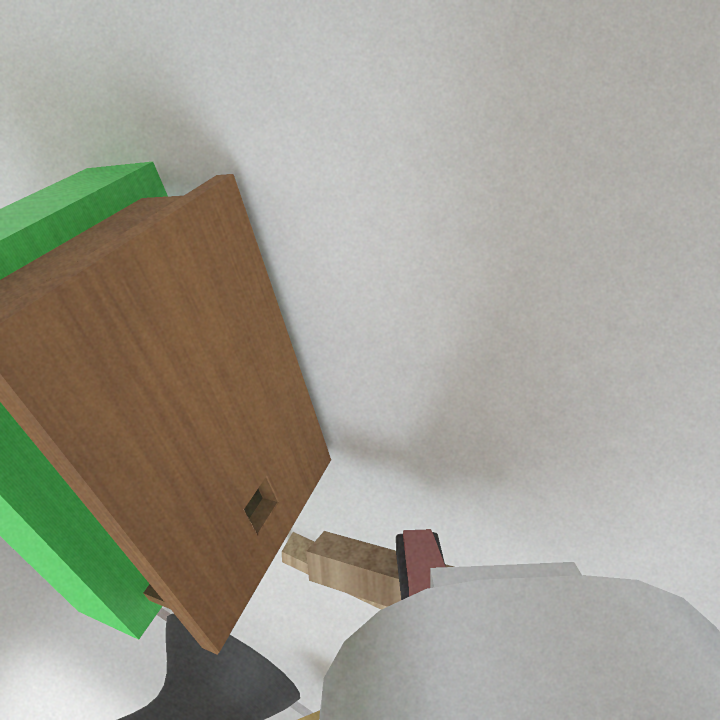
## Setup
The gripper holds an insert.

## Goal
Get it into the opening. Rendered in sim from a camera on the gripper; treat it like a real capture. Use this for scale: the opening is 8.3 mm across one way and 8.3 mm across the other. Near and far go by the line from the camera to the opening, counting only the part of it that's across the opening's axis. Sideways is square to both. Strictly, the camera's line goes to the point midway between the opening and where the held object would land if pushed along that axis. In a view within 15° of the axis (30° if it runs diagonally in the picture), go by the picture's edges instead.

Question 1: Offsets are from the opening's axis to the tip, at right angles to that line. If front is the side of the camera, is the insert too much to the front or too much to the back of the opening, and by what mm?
Too much to the back, 18 mm.

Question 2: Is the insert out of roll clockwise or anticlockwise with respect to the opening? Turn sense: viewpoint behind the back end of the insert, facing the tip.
Clockwise

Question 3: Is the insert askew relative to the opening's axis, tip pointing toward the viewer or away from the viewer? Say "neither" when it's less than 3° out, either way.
neither
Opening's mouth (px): (262, 505)
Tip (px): (316, 555)
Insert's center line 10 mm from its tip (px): (356, 567)
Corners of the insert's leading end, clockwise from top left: (324, 530), (326, 558), (308, 580), (306, 551)
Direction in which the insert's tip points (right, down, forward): [-0.89, -0.10, 0.44]
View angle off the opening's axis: 57°
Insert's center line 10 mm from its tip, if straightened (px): (356, 567)
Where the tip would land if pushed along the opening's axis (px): (293, 548)
